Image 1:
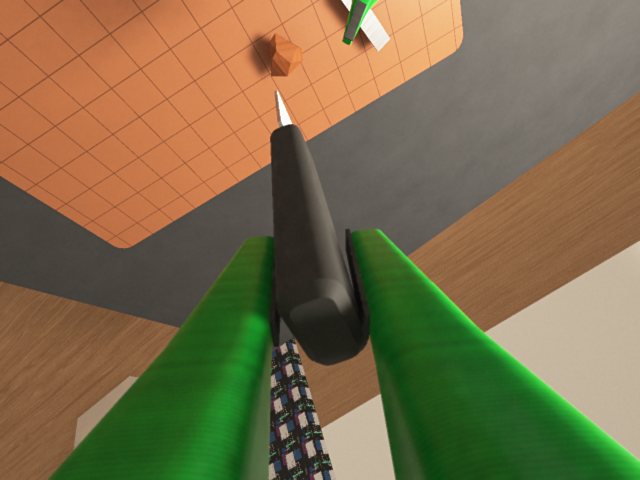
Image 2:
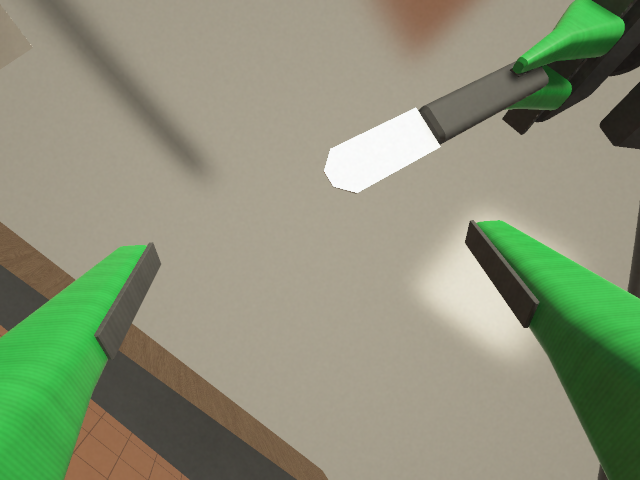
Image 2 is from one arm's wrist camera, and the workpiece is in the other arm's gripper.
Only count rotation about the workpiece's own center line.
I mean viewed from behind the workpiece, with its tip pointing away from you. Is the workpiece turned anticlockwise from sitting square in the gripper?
yes
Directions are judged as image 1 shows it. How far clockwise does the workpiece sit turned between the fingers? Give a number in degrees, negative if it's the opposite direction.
-19
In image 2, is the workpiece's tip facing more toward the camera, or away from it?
toward
